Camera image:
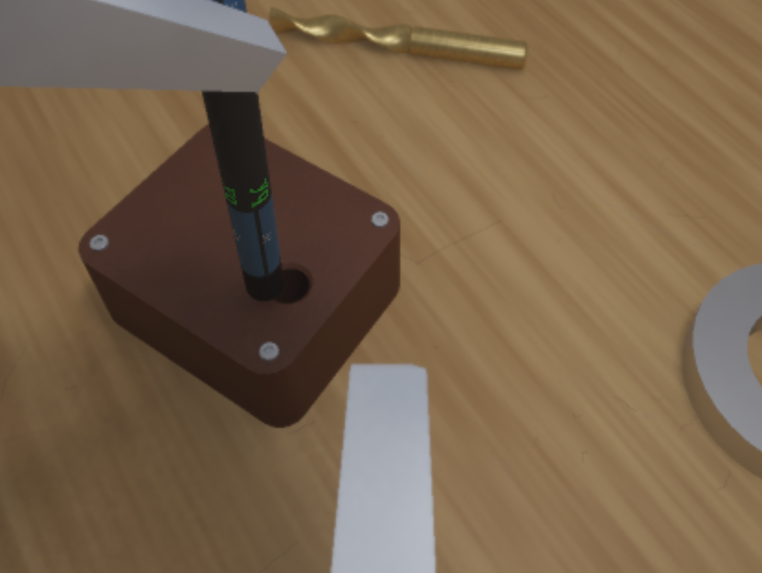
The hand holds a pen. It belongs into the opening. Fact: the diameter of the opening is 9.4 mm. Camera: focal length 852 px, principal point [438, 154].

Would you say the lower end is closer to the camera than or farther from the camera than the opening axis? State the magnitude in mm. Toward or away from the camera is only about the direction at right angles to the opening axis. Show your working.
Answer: Lower end at [265, 285], opening at [288, 283]
Gap along the axis ≈ 2.6 mm
Pushed straight in, it lands at [266, 291]
Its miss has a component of 3.2 px closer to the camera
Scale that way ≈ 3.67 px/mm
Offset = 3.2 / 3.67 = 0.9 mm
So: 0.9 mm closer
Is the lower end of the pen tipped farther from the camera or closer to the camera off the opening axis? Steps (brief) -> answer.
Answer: If it were straight, the pen would be seen about 33° from end-on
It's seen about 26° from end-on
Its rear end leans 33 - 26 = 7° closer to the camera, so its lower end points farther from the camera
So: Farther
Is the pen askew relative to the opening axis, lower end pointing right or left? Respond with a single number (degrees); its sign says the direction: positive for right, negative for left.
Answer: -1
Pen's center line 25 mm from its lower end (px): [255, 232]
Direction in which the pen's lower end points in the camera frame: [-0.09, 0.56, 0.82]
